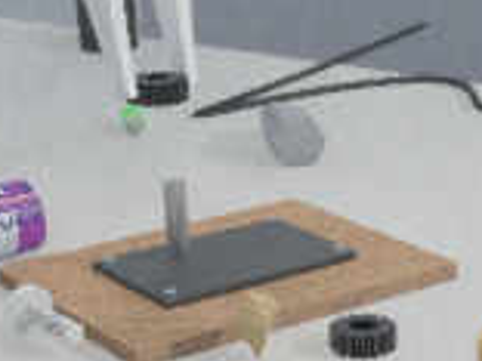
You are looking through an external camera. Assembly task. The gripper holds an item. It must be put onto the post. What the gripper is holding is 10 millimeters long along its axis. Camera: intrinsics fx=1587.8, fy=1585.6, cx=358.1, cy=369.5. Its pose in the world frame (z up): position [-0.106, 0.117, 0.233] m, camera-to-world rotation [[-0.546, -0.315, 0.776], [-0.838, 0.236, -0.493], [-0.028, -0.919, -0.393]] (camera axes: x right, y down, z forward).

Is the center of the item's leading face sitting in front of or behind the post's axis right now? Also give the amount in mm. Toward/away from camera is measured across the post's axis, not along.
Unclear from this view: somewhere between 19 mm in front and 1 mm behind. I'd look again from closer, or from another side.
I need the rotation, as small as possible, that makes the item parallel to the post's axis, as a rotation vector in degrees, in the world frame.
[-1, 0, 0]
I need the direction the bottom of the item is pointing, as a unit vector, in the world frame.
[0.00, 0.01, -1.00]
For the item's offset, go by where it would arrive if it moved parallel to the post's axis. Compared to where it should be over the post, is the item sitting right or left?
left
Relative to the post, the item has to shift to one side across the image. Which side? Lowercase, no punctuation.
right
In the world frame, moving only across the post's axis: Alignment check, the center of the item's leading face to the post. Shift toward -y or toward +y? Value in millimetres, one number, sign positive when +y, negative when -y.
-6
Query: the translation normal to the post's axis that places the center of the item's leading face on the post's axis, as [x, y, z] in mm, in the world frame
[2.2, -5.7, 0.0]
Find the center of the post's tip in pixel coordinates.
(173, 180)
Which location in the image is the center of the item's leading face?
(157, 100)
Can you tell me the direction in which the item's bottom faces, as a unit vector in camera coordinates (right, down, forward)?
[0.02, 0.92, 0.39]
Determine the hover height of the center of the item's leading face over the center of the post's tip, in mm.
36 mm
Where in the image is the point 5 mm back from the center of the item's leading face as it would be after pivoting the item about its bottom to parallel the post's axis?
(156, 88)
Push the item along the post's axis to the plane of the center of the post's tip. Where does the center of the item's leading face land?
(164, 184)
